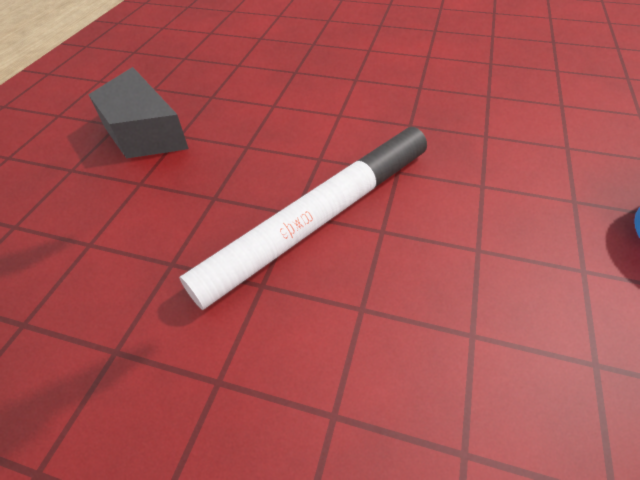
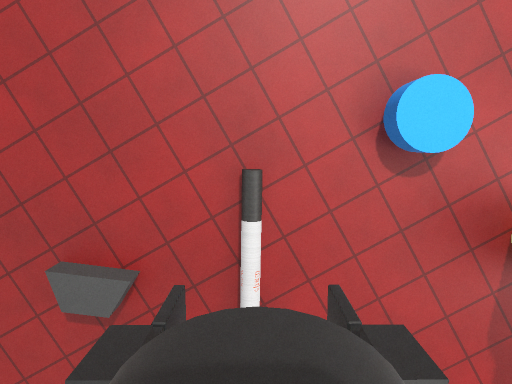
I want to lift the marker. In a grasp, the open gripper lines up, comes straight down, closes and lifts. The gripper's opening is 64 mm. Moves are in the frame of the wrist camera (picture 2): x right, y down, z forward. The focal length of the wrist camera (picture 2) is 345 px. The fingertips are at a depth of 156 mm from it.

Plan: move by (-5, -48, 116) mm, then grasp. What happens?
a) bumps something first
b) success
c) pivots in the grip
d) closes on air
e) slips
b
